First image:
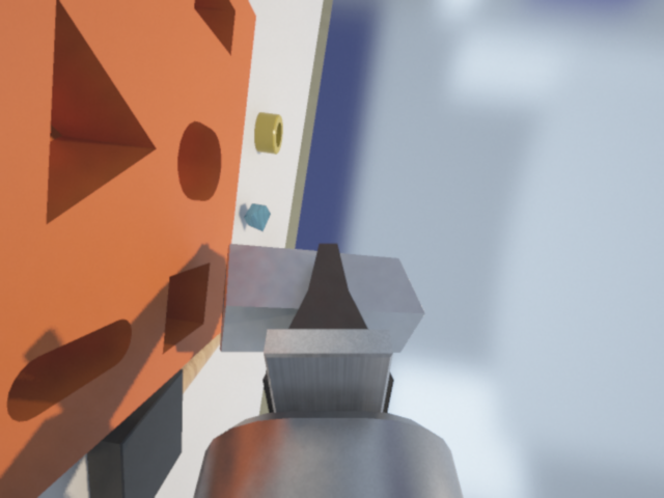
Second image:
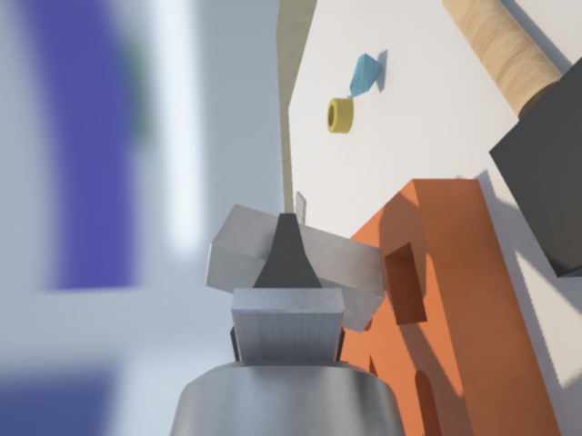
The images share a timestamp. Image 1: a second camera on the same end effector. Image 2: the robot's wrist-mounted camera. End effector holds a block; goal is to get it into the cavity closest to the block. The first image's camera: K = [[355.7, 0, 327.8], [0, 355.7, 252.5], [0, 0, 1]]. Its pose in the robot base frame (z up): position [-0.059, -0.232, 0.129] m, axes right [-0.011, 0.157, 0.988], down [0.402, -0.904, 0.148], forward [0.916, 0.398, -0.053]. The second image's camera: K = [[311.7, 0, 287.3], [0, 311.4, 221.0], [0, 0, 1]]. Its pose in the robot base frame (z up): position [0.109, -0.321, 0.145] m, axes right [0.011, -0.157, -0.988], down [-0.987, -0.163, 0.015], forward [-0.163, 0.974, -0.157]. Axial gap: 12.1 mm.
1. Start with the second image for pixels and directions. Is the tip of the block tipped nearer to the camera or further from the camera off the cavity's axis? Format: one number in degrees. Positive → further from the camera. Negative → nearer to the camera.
-4
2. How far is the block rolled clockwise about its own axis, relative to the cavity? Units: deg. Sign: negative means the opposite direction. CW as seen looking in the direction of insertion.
-32
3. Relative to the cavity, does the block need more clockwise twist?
Yes.
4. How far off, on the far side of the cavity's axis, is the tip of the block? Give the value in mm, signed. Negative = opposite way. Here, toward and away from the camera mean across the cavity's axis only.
4.6
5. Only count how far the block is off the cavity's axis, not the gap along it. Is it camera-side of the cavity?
No.
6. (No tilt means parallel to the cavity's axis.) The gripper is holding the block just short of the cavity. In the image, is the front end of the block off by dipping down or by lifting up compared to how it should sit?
down
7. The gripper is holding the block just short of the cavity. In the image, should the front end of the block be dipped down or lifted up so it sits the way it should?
up
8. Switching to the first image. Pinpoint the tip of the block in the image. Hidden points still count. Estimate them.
(223, 296)
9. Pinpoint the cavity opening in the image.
(189, 303)
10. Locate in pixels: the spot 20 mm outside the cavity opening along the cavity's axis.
(245, 312)
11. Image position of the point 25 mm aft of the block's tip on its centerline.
(295, 299)
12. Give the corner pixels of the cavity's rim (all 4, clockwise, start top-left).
(169, 276), (210, 262), (203, 323), (162, 354)
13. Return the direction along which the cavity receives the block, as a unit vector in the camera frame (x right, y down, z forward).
[-0.99, -0.15, 0.05]
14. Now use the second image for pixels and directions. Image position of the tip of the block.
(371, 289)
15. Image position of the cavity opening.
(403, 285)
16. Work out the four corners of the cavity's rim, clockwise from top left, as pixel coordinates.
(383, 257), (410, 241), (427, 321), (396, 325)
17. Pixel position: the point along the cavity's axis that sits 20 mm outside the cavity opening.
(357, 287)
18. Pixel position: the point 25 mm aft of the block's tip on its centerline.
(315, 272)
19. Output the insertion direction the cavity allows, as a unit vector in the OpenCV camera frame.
[0.99, -0.02, 0.16]
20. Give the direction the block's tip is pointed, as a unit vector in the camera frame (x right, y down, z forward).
[0.96, 0.30, 0.01]
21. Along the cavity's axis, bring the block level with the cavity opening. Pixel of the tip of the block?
(398, 287)
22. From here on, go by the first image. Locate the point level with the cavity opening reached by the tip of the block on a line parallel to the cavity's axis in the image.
(189, 290)
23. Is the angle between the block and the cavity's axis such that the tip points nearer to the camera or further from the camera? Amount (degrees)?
nearer, 19°
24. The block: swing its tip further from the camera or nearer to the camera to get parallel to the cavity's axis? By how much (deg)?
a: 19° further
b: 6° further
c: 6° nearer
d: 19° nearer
a
